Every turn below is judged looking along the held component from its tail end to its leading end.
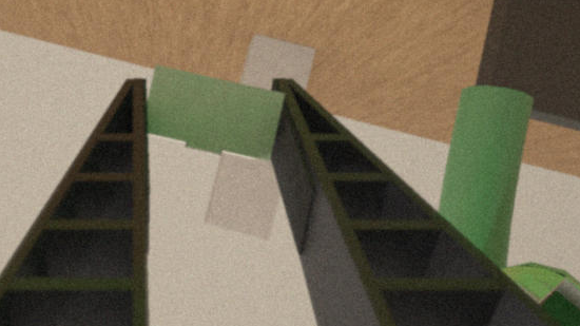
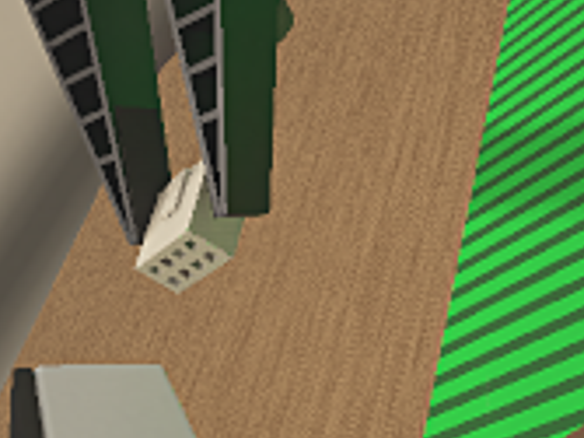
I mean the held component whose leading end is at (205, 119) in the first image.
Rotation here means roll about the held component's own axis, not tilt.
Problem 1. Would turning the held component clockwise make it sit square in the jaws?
No
